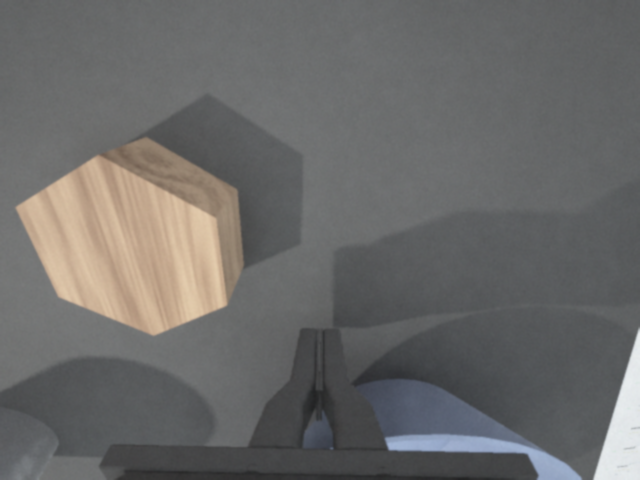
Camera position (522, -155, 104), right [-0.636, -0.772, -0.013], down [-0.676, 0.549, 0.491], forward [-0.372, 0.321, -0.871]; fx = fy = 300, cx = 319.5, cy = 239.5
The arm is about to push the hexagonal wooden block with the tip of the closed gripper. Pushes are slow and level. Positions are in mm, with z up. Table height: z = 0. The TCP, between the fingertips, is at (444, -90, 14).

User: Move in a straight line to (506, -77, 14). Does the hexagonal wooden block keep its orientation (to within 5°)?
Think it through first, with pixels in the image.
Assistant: The push goes from (319, 344) to (184, 265).
In the image, it goes mostly left.
The center of mass is at (150, 241). Projected to the push's height, it's at (147, 244).
The push's line passes through the center of mass.
Pushing left, through the center of mass, slides it with almost no turn.
Answer: Yes.
